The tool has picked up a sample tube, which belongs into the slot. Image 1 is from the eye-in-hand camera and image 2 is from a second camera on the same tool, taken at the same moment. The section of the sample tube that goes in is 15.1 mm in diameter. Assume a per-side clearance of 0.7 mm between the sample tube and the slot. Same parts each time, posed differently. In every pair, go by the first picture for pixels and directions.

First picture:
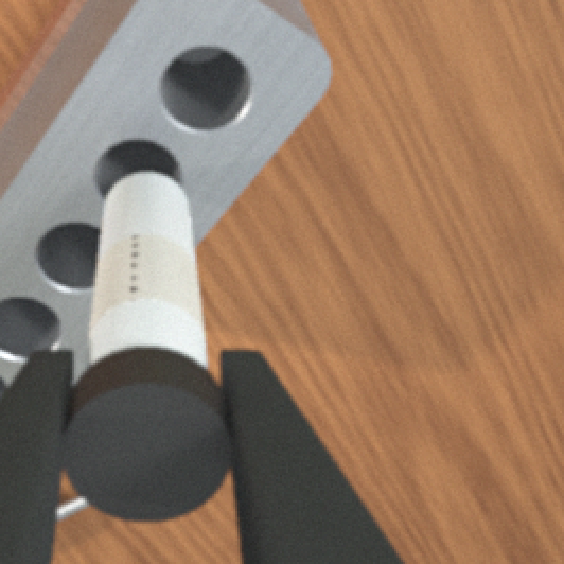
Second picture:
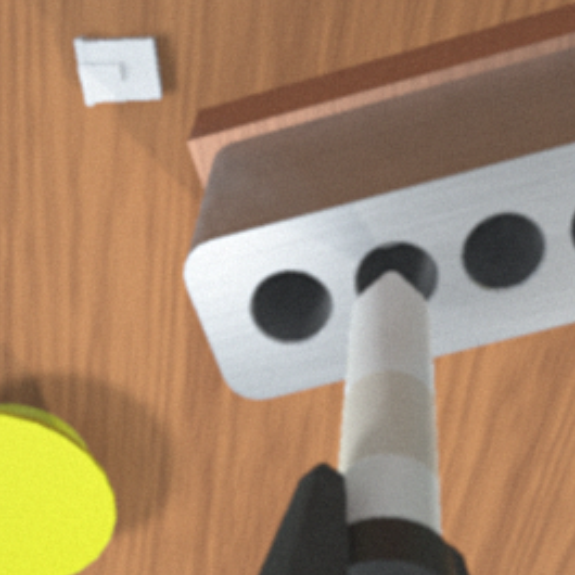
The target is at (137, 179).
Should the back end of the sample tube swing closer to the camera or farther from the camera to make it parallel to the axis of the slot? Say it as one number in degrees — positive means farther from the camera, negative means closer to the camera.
+8
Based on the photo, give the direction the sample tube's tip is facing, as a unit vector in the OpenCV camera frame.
[0.00, -0.37, 0.93]

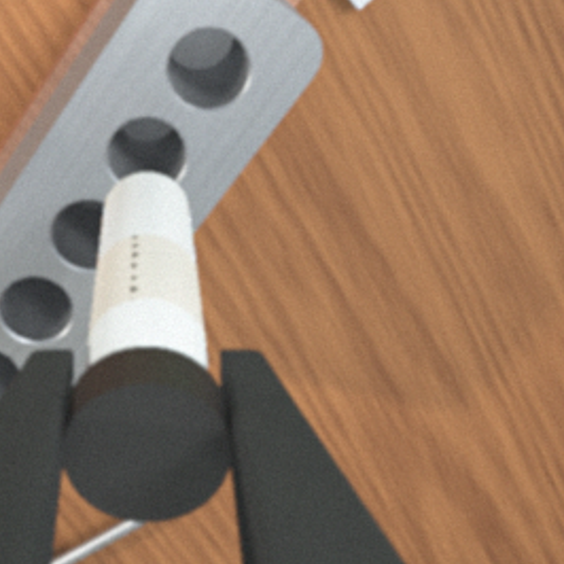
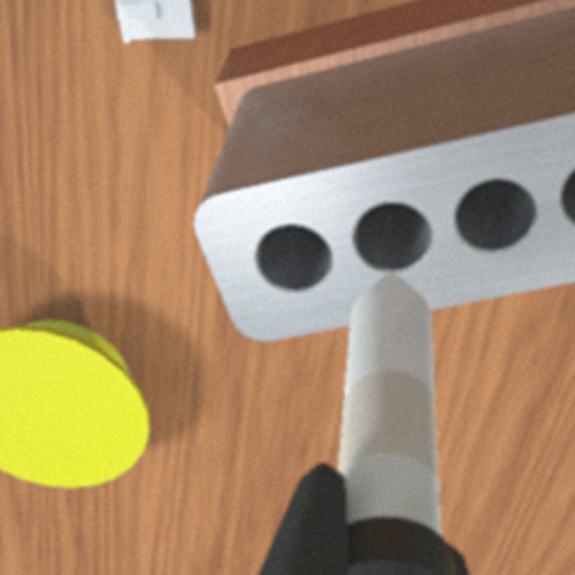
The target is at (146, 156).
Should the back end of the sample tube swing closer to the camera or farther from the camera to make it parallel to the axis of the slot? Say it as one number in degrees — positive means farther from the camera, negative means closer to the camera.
0
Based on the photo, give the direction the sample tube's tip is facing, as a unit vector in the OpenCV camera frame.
[0.00, -0.37, 0.93]

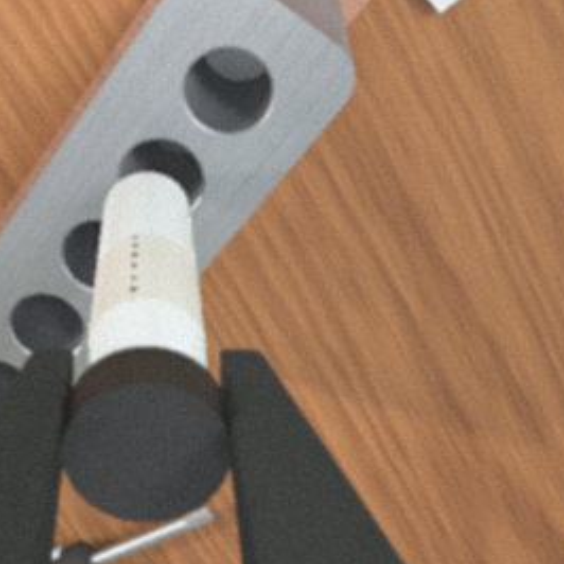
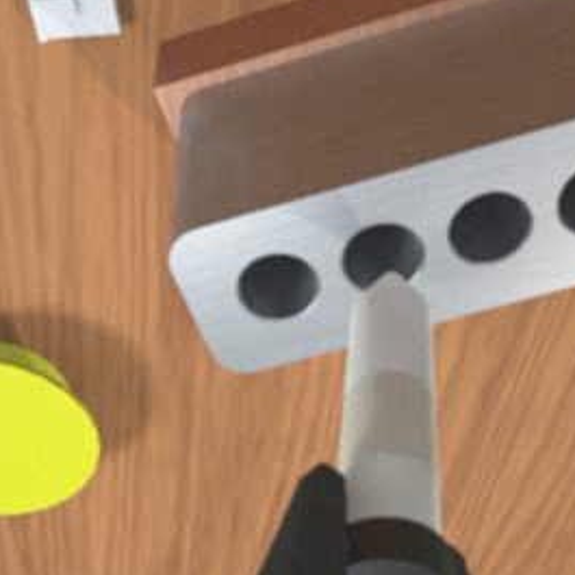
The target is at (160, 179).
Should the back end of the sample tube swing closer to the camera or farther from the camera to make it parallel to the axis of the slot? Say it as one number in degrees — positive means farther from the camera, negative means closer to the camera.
+5
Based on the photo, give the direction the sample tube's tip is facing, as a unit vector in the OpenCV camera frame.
[0.00, -0.37, 0.93]

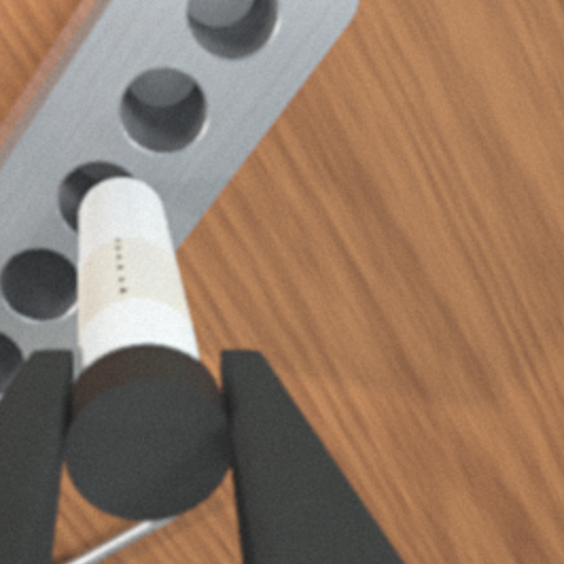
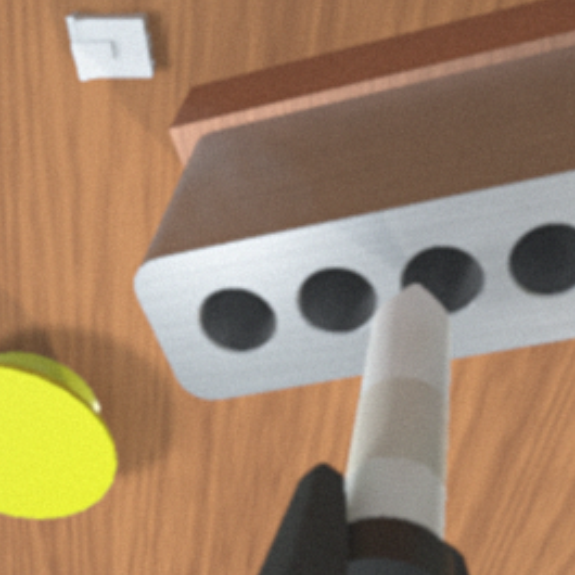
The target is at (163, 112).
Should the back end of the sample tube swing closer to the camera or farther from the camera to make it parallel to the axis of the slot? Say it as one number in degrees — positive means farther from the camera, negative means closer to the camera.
0
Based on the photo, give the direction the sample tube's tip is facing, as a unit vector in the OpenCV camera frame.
[-0.07, -0.36, 0.93]

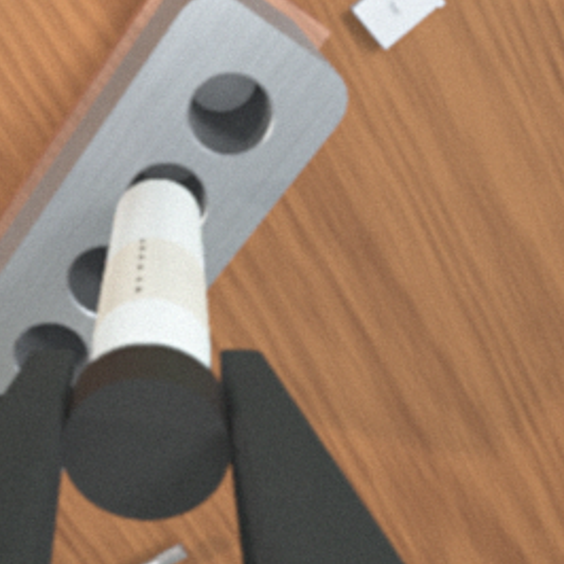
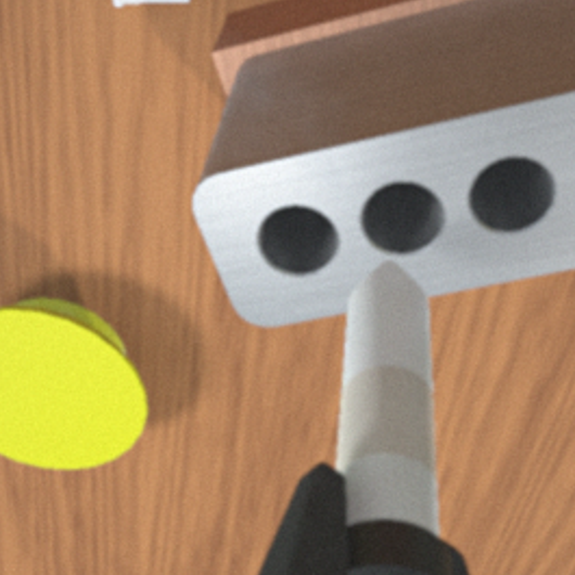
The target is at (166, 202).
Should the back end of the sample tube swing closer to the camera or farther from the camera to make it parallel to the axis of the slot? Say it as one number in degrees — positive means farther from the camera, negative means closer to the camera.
0
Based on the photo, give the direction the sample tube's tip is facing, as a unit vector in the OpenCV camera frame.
[0.03, -0.35, 0.94]
